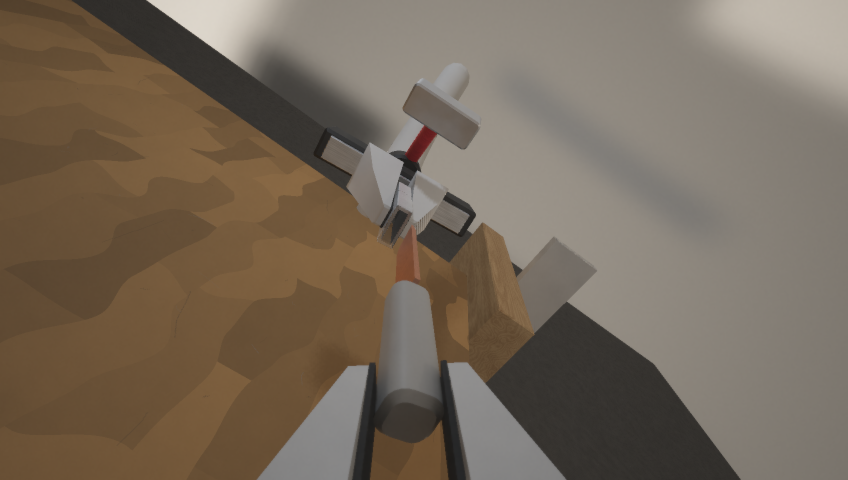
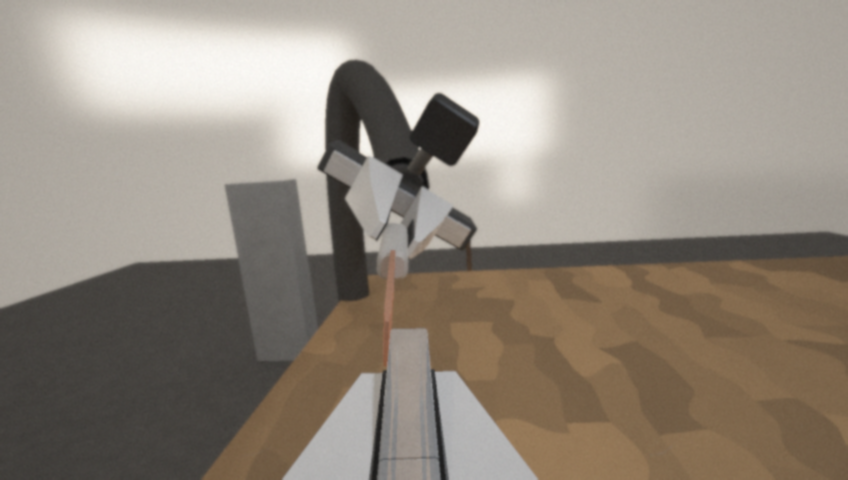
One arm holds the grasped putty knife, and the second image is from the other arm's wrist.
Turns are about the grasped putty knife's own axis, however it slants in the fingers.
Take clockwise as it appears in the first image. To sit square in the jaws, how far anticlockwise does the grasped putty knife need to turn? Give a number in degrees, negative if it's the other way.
27
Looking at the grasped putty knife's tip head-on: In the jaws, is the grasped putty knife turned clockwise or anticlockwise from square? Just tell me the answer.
Anticlockwise
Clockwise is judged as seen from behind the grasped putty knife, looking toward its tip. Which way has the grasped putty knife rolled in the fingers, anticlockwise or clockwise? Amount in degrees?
Clockwise, 27°
